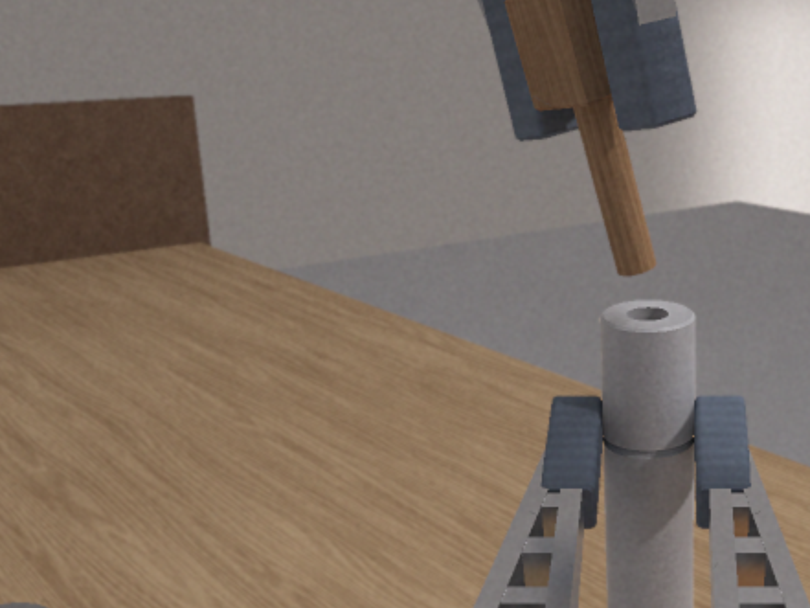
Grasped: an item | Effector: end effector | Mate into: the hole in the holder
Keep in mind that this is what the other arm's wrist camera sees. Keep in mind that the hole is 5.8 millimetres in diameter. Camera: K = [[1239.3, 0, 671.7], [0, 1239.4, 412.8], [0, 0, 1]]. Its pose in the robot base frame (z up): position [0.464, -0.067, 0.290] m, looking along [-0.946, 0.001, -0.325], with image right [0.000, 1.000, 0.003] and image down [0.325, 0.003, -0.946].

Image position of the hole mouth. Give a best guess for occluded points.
(647, 313)
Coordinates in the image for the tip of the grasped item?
(636, 267)
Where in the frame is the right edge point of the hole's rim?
(668, 313)
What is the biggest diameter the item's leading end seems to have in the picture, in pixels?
40 px
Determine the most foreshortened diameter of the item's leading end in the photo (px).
14 px
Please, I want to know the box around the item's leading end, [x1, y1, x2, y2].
[617, 259, 656, 276]
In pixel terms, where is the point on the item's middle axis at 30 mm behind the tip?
(577, 41)
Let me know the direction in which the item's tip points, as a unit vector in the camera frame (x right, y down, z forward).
[0.23, 0.87, 0.45]
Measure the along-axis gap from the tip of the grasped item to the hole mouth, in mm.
7 mm
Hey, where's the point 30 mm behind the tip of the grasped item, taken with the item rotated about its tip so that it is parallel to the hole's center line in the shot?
(634, 31)
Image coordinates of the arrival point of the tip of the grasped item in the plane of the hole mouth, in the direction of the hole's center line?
(637, 318)
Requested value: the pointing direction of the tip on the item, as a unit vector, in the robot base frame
[-0.14, 0.23, -0.96]
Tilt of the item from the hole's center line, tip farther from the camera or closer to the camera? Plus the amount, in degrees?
Farther, 3.9 deg
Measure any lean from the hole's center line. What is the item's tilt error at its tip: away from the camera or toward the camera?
The tip is off by 3.9° away from the camera.
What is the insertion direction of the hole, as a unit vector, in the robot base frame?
[-0.07, 0.00, -1.00]
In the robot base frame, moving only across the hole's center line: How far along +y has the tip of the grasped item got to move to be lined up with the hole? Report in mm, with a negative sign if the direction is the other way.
+1
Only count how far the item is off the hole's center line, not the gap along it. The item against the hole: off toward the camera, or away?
toward the camera
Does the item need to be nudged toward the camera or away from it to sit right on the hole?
Away from it
